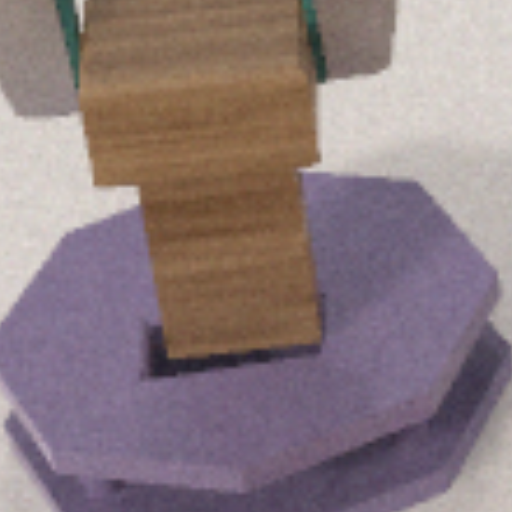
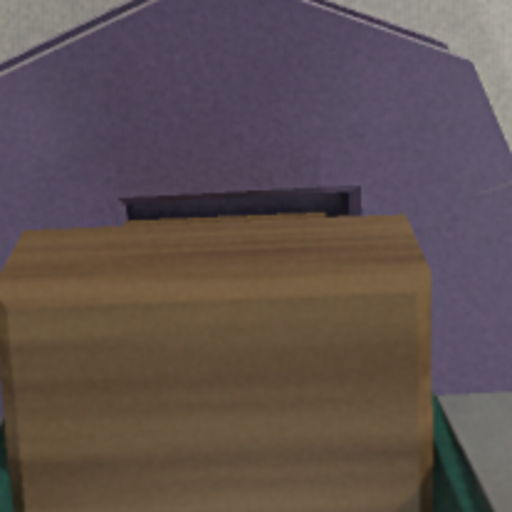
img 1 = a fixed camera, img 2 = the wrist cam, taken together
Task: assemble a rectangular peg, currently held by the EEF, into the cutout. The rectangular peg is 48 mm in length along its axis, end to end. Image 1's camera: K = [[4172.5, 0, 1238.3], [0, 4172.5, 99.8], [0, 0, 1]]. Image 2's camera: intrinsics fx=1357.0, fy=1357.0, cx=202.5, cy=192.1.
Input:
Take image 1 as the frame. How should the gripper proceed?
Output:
Tilt the rectangular peg's back end 3° to the left, pivoting on its tip. Shift the rectangular peg 1.6 mm to the left. Then guide it straight in.
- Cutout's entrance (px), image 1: [234, 336]
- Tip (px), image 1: [245, 329]
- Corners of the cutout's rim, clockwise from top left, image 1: [149, 321], [319, 296], [320, 350], [146, 376]
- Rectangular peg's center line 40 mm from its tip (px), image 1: [202, 72]
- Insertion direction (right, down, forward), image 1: [0.05, 0.82, 0.57]
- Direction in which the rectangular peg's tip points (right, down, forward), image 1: [0.00, 0.83, 0.56]
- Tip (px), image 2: [226, 261]
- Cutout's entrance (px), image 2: [242, 257]
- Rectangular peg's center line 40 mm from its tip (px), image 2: [221, 436]
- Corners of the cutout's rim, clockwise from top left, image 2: [125, 205], [353, 193], [355, 308], [133, 321]
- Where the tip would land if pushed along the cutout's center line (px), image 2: [226, 259]
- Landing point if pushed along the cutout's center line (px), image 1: [246, 333]
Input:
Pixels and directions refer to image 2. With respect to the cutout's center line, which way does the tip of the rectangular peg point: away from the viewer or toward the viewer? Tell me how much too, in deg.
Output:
0°
